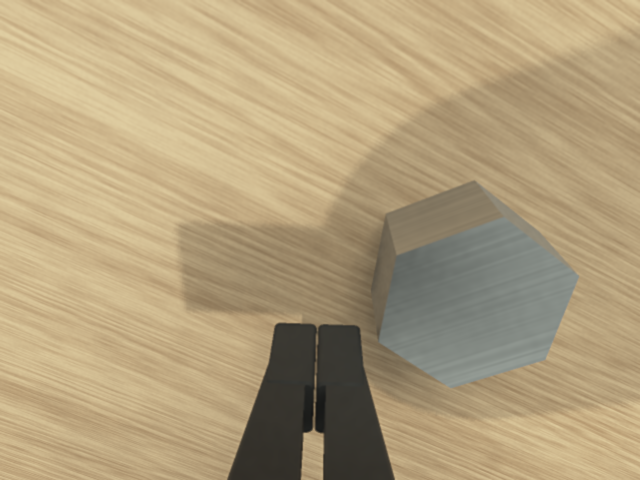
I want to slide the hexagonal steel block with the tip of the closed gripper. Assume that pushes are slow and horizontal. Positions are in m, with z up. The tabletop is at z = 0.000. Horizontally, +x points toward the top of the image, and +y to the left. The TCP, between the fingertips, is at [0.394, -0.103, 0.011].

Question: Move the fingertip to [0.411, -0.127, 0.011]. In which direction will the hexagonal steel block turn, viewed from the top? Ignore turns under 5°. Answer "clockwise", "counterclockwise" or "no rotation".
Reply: clockwise
